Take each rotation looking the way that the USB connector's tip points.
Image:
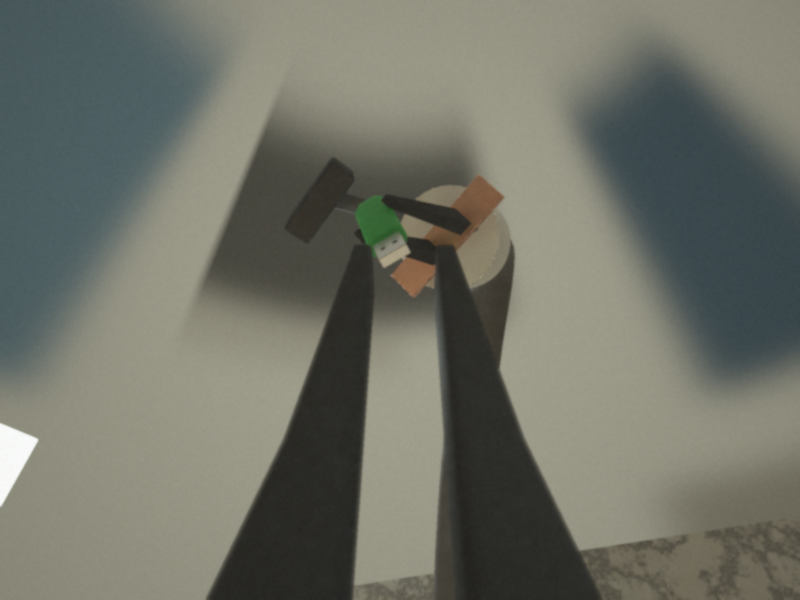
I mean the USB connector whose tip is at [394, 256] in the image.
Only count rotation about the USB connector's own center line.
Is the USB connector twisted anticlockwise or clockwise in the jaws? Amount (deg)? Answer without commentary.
22.1° anticlockwise
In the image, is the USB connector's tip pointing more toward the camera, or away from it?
Toward
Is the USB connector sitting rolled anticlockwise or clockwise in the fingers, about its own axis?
Anticlockwise
